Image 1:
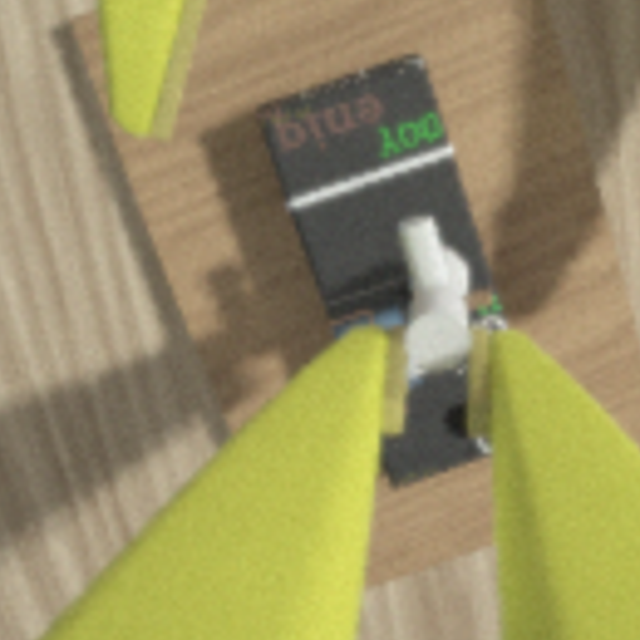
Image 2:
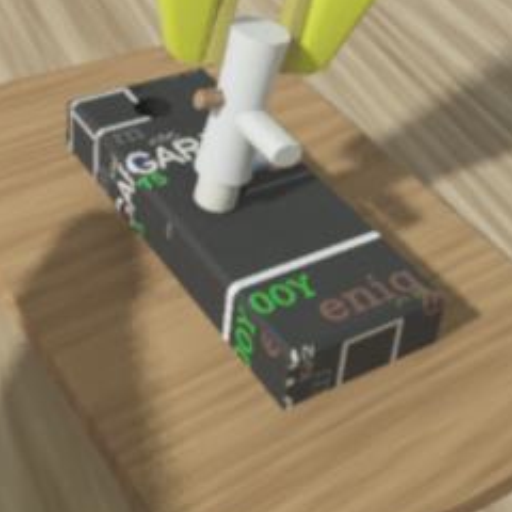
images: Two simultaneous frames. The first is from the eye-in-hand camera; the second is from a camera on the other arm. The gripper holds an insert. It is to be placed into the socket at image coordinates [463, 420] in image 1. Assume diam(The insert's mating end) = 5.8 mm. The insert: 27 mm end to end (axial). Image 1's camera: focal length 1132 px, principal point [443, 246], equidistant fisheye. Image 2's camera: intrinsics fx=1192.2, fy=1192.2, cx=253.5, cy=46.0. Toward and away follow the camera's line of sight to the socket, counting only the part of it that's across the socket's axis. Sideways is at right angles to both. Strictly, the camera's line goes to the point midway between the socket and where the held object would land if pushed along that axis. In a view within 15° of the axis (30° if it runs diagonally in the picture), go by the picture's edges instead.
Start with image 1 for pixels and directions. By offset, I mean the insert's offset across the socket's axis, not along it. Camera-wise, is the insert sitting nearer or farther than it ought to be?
nearer

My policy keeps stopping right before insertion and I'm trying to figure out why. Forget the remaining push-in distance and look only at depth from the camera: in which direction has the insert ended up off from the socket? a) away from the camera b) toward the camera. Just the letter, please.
b

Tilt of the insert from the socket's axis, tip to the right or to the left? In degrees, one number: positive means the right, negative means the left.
11

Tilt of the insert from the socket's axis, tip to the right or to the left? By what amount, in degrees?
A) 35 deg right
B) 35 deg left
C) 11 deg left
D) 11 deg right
D
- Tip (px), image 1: [440, 265]
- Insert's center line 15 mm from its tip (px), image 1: [439, 305]
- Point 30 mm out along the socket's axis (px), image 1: [506, 513]
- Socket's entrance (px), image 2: [152, 107]
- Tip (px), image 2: [214, 200]
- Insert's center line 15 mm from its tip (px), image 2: [239, 107]
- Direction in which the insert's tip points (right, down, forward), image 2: [-0.24, 0.89, 0.39]
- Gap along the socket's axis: 0.7 mm
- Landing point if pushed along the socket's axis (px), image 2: [214, 204]
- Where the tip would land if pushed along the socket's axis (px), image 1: [439, 263]

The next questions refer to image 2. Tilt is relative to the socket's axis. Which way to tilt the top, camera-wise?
Toward the camera.

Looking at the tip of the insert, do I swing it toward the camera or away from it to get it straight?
Away
